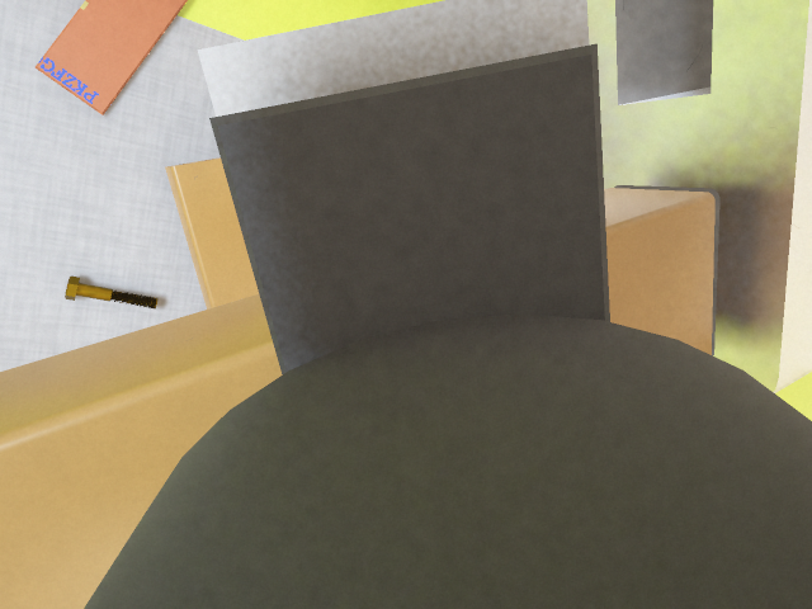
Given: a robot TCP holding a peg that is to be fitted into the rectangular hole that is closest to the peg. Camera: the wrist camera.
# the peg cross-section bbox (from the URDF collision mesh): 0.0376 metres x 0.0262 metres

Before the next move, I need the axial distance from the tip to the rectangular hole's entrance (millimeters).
8.6 mm

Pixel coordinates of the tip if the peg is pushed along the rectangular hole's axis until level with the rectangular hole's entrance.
(681, 265)

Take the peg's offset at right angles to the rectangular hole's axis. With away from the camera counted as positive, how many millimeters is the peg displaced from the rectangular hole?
-5.7 mm

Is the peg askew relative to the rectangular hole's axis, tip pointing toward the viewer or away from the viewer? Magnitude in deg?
Toward, 1°

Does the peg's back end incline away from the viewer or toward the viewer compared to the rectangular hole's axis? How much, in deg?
Away, 1°

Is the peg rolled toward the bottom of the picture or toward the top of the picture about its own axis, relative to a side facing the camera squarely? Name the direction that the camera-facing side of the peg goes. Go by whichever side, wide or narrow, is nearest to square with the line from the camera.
Down

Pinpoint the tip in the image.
(655, 275)

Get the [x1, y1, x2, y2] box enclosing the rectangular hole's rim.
[611, 184, 720, 361]

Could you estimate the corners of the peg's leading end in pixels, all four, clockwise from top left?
(604, 187), (715, 192), (711, 371), (611, 337)

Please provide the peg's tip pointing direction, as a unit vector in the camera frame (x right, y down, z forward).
[0.87, -0.30, 0.38]

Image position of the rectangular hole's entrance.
(660, 269)

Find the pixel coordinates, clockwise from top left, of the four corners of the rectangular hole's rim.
(611, 184), (720, 188), (714, 361), (616, 329)
